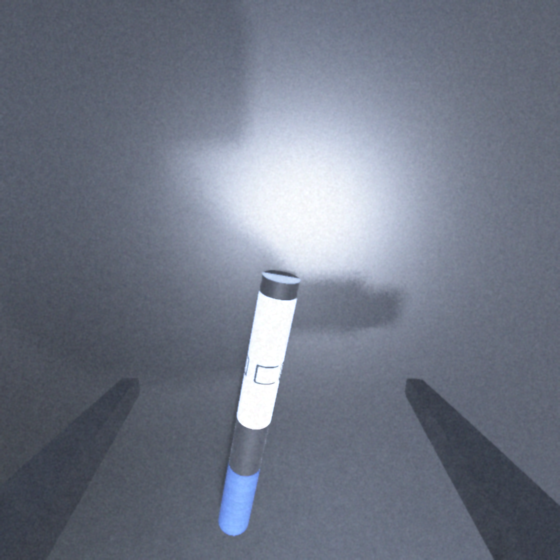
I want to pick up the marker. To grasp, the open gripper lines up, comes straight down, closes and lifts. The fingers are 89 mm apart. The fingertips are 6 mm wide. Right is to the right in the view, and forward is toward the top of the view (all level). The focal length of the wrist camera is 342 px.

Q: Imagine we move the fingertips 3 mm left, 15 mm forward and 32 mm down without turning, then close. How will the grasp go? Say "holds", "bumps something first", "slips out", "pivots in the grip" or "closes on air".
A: slips out

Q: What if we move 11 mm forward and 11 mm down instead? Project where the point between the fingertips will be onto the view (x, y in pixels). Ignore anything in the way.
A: (273, 339)

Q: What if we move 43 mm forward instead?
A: (272, 262)
